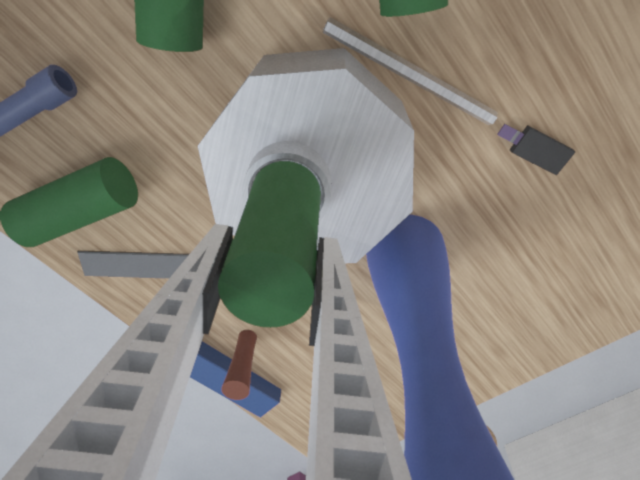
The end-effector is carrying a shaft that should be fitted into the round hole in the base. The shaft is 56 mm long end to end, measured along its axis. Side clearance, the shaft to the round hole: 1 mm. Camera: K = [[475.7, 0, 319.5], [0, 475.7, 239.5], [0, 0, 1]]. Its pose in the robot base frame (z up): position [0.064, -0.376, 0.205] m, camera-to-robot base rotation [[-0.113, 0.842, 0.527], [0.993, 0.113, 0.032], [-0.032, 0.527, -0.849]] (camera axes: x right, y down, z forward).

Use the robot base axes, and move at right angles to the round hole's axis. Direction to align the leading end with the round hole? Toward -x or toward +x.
+x
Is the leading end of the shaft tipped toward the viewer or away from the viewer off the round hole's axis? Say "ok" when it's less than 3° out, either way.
ok
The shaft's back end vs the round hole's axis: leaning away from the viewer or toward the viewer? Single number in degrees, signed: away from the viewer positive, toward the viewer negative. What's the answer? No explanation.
0.0
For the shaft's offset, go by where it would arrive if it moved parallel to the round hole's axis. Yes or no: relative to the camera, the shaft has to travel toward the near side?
No
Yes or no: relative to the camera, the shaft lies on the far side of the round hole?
No
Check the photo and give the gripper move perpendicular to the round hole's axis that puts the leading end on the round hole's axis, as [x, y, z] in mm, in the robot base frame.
[2.9, -0.2, 0.0]
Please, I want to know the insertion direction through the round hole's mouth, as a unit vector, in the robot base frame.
[0.00, 0.00, -1.00]
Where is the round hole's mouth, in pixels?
(286, 194)
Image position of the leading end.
(286, 193)
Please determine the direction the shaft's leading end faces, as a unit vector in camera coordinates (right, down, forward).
[0.03, -0.53, 0.85]
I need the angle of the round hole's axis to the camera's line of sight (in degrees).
27.0°
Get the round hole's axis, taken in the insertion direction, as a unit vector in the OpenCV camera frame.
[0.03, -0.53, 0.85]
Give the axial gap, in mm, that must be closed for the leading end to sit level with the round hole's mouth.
4 mm
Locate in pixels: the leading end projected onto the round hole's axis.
(285, 200)
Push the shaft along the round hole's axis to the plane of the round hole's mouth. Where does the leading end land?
(287, 187)
